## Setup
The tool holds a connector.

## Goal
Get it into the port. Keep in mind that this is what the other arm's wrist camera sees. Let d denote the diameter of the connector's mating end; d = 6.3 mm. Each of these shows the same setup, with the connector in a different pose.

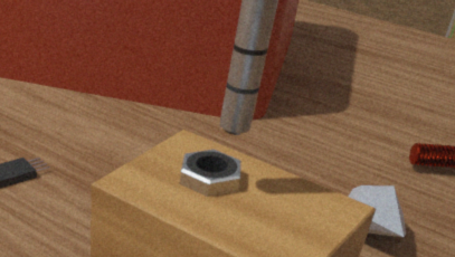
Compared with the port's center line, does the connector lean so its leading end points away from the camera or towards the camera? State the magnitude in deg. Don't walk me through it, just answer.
Towards, 3°
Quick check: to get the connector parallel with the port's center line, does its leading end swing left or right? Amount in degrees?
Right, 2°
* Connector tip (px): [234, 130]
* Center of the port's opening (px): [211, 164]
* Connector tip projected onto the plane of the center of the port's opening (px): [227, 171]

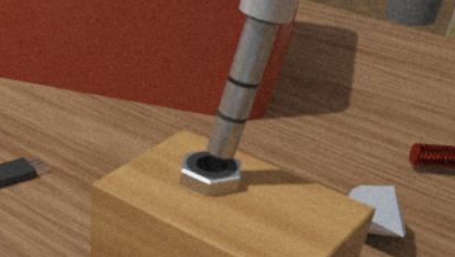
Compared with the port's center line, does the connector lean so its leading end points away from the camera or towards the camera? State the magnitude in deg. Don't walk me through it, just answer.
Towards, 5°
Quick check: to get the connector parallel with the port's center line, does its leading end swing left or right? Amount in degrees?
Right, 8°
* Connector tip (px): [219, 155]
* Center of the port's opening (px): [211, 164]
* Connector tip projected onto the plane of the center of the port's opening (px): [218, 163]

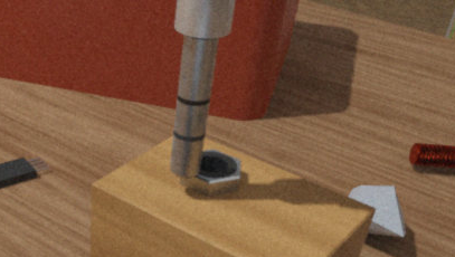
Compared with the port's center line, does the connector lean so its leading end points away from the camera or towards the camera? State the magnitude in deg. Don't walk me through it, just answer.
Towards, 2°
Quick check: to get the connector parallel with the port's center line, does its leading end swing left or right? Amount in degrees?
0°
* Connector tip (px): [184, 173]
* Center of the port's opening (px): [211, 164]
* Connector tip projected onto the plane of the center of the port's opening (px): [183, 177]

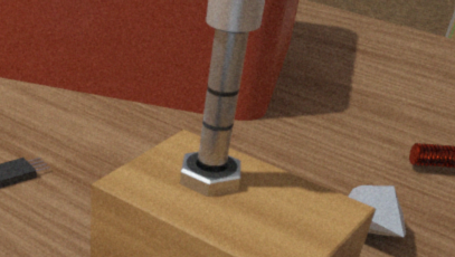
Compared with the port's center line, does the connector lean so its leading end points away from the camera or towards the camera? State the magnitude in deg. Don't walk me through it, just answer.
0°
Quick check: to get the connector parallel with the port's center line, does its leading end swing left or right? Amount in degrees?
0°
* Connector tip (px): [212, 161]
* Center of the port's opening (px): [211, 164]
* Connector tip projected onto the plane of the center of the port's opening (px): [211, 164]

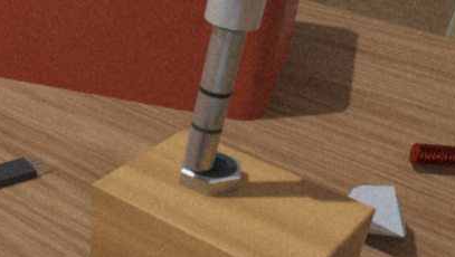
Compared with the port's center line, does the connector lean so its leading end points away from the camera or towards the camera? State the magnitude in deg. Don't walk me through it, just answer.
Towards, 3°
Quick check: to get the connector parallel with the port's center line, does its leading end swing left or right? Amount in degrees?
Right, 5°
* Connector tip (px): [197, 166]
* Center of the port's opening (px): [211, 164]
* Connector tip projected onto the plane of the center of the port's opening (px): [196, 174]

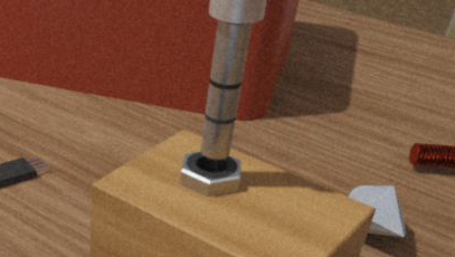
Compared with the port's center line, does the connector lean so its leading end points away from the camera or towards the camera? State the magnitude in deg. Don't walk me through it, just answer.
0°
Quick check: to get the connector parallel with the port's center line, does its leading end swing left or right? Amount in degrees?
0°
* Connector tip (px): [214, 155]
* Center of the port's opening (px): [211, 164]
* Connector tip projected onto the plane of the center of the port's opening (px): [213, 164]

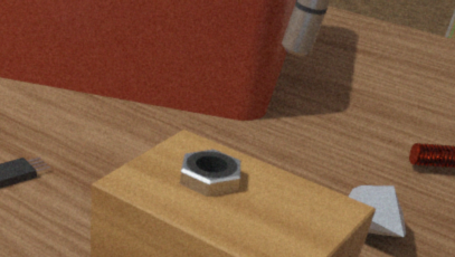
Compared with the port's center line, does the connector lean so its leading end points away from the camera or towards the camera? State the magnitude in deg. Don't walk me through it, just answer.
Away, 1°
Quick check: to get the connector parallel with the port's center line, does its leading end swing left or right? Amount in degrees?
Right, 7°
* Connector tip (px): [295, 50]
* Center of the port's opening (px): [211, 164]
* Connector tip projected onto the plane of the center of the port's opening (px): [275, 140]

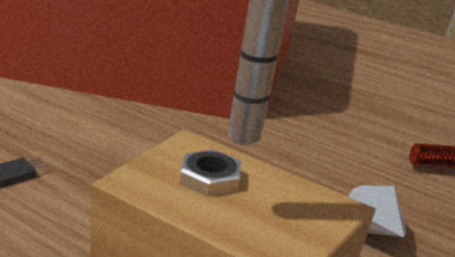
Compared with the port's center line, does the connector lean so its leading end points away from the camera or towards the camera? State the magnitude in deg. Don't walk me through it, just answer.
0°
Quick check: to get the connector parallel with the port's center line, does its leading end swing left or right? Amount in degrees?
0°
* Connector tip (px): [243, 140]
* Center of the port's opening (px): [211, 164]
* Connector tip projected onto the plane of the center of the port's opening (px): [233, 194]
